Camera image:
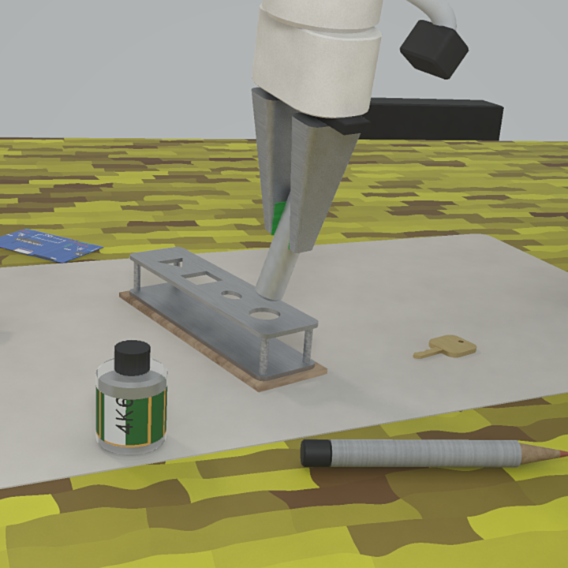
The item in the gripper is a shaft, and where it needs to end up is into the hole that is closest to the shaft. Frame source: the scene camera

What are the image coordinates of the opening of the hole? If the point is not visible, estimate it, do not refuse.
(264, 313)

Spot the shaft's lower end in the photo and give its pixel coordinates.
(267, 295)

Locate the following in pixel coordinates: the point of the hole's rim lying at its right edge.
(280, 314)

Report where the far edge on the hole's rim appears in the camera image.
(264, 307)

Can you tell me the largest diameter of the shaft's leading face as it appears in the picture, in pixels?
23 px

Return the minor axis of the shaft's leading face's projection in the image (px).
8 px

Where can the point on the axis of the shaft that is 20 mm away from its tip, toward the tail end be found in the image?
(278, 267)

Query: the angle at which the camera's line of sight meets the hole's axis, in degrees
68°

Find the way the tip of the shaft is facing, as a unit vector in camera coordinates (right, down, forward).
[-0.33, 0.88, 0.35]

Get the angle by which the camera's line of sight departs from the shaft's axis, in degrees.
69°

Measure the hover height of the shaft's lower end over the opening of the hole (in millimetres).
11.9 mm

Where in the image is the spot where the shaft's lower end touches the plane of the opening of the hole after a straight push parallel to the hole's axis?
(266, 313)

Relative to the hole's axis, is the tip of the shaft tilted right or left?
left

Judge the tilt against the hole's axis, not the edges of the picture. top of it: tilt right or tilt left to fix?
left

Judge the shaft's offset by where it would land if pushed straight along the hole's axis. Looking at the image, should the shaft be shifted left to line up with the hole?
Yes

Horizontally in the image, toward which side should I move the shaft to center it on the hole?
The left.

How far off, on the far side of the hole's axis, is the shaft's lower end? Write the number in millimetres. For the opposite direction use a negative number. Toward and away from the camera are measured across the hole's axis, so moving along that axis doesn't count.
0.0

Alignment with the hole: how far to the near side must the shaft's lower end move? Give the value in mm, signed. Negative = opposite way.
0.0

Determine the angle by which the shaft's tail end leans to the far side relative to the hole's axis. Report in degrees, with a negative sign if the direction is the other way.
-2
